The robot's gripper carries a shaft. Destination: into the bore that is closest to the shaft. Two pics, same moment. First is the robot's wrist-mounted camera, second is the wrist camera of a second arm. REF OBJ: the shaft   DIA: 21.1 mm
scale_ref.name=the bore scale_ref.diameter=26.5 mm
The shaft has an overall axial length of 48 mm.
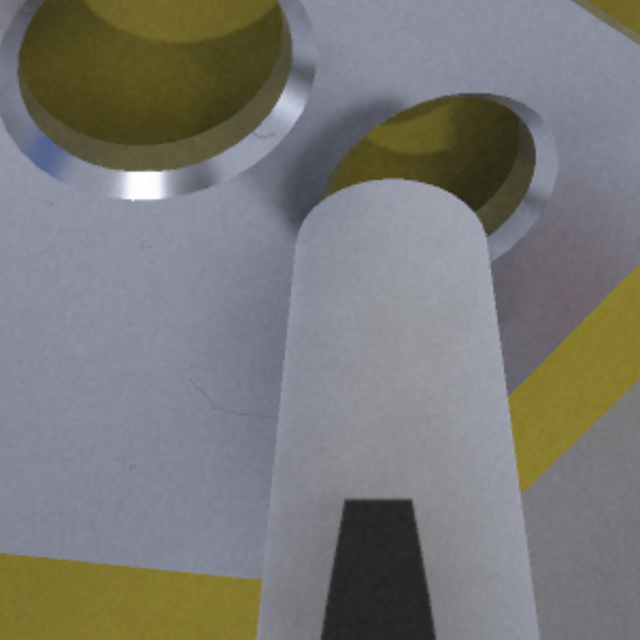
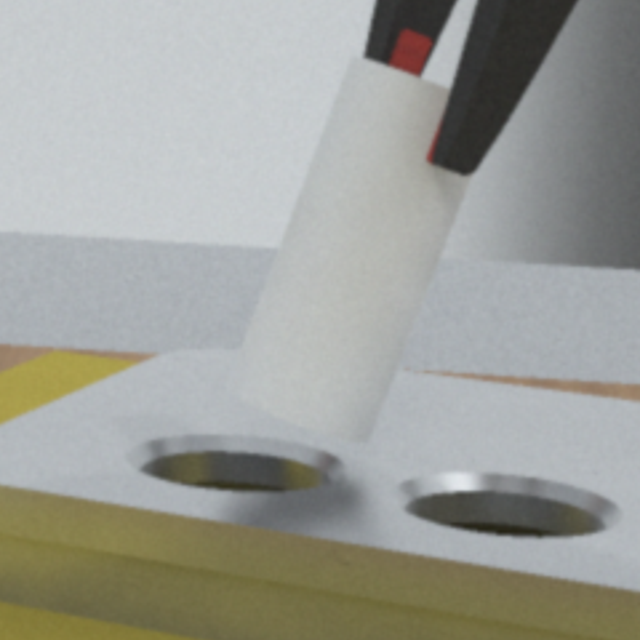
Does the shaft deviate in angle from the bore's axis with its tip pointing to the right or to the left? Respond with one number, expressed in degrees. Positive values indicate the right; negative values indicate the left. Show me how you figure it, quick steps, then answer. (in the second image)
Tip at (297, 414)
30 mm back along its center line: (375, 209)
If it were straight, that would be at (312, 197)
The difference has a component of 64.9 px to the right
At about 7.4 px/mm, that's 64.9 / 7.4 = 8.8 mm
Its tail end leans asin(8.8 / 30) = 17° that way, so its tip points to the left
So: -17

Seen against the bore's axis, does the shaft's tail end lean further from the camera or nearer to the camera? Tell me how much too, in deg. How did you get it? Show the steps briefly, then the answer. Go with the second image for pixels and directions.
If it were straight, the shaft would be seen about 77° from end-on
It's seen about 82° from end-on
Its tail end leans 82 - 77 = 5° further from the camera, so its tip points nearer to the camera
So: Further, 5°

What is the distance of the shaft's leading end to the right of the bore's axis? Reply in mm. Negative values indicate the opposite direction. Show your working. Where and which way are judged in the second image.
Tip at (297, 414), bore at (236, 461)
Gap along the axis ≈ 6.7 mm
Pushed straight in, it lands at (294, 461)
Its miss has a component of 58.1 px to the right
Scale that way ≈ 7.22 px/mm
Offset = 58.1 / 7.22 = 8.0 mm
So: 8.0

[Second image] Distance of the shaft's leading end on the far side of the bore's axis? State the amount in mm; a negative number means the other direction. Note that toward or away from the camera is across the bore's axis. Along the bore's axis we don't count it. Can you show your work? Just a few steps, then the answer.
The second image: tip at (297, 414), bore at (236, 461)
The first image: tip at (391, 251), bore at (441, 197)
Let g be the gap along the axis, d the offset away from the second image's camera, and s the offset to the right in the second image
s ≈ 8.0 mm
In the second image it looks 7.1 mm out along the axis: 0.97 g + 0.26 d = 7.1
In the first image it looks -7.6 mm across the axis (right is positive): -0.67 d - 0.74 s = -7.6
Solving: g = 6.6 mm, d = 2.5 mm
So: 2.5
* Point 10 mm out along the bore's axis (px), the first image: (473, 258)
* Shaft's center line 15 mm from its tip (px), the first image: (393, 364)
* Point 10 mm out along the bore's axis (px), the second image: (240, 391)
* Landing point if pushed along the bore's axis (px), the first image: (373, 210)

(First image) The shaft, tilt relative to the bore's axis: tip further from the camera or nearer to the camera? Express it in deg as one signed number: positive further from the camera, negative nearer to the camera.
7
